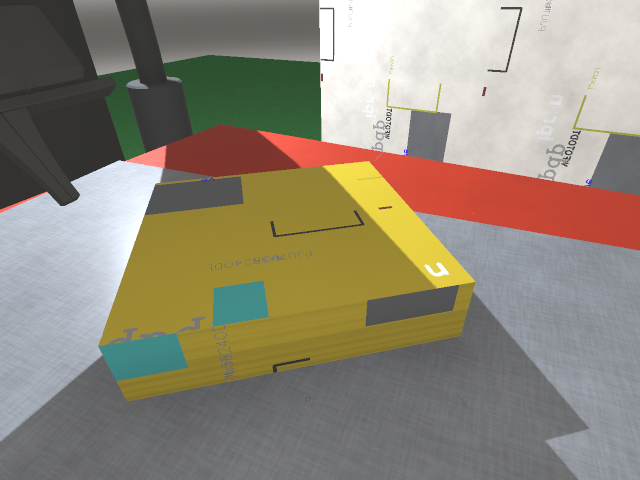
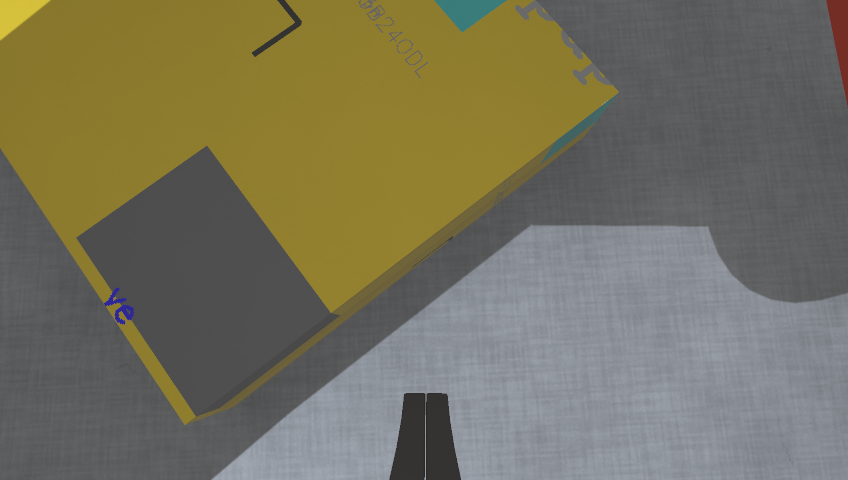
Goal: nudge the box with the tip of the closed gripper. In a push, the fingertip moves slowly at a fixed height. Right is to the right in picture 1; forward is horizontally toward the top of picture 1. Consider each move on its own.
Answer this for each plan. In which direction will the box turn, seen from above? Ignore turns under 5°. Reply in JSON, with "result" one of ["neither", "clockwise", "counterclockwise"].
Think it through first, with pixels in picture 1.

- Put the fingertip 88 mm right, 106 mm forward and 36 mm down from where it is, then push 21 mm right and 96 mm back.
Center of mass: (282, 246)
Path: (267, 177) to (283, 243)
Looking along the push, its line passes 2 mm left of the center of mass.
That leaves almost no lever to turn it.
Answer: {"result": "neither"}

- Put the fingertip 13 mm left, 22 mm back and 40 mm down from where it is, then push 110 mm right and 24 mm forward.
Center of mass: (282, 246)
Path: (53, 287) to (263, 257)
Looking along the push, its line passes 1 mm left of the center of mass.
That leaves almost no lever to turn it.
Answer: {"result": "neither"}
